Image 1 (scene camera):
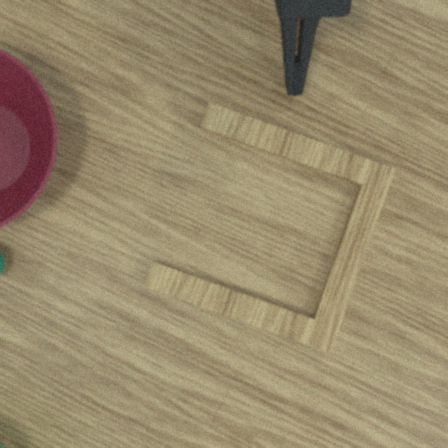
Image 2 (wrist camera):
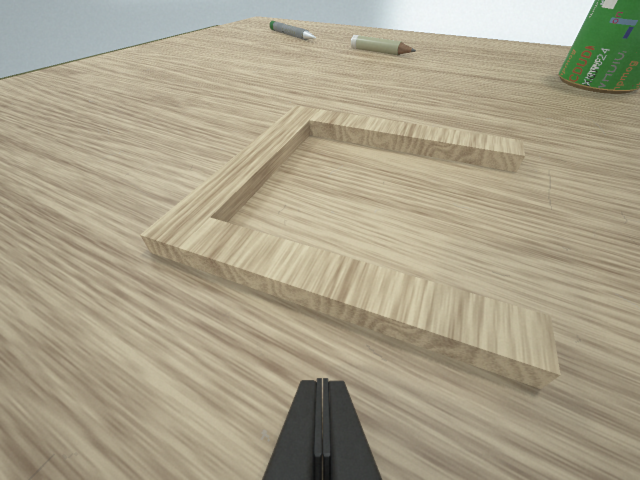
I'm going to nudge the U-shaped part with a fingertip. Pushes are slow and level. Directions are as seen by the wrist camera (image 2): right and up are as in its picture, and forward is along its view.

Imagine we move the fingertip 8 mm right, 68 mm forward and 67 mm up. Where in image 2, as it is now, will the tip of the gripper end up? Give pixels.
[336, 208]

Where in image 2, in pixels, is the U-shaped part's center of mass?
[334, 180]

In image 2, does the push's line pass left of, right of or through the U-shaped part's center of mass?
Through it

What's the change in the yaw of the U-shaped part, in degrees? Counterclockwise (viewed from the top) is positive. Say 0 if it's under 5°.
0

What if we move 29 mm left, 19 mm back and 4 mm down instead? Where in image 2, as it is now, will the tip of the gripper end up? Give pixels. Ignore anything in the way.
[204, 466]

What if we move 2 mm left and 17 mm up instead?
[314, 350]

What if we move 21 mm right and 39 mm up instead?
[389, 277]

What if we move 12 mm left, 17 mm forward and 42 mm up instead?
[289, 262]
